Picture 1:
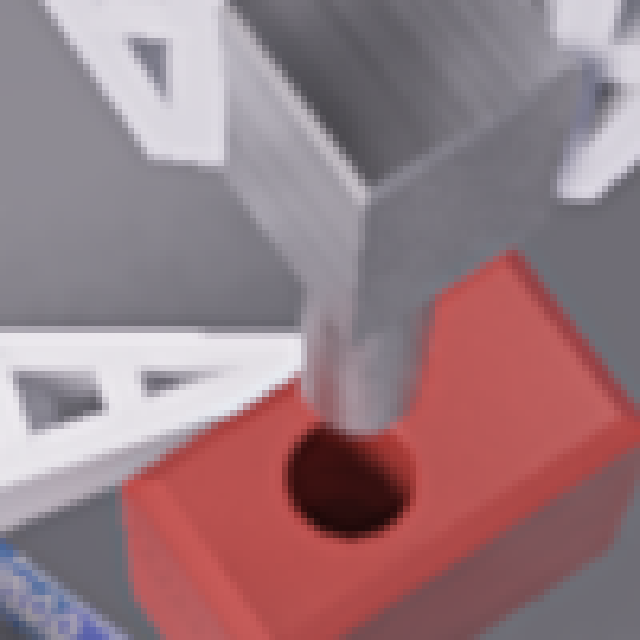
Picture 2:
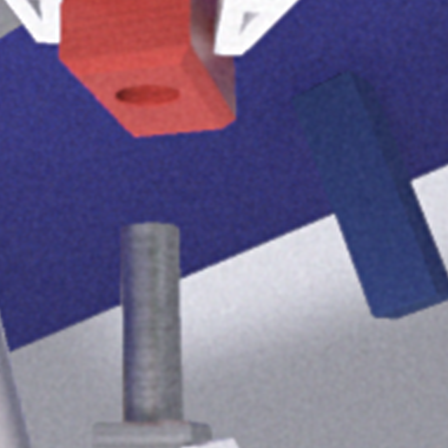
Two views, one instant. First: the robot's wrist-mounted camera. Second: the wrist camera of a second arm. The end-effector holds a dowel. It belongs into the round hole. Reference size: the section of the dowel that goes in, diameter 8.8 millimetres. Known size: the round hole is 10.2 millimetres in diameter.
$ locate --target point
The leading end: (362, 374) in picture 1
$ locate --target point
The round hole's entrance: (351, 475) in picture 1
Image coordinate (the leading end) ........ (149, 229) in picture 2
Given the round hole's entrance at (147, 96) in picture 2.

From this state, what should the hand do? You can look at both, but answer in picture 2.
It's lined up and straight, so slide it straight in.
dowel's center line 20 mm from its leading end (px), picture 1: (374, 258)
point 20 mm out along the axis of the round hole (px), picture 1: (361, 381)
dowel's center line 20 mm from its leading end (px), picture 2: (152, 362)
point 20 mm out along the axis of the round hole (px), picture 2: (149, 220)
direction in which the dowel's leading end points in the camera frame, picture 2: [0.00, -0.97, 0.25]
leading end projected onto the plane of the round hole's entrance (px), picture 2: (147, 96)
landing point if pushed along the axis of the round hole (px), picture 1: (351, 475)
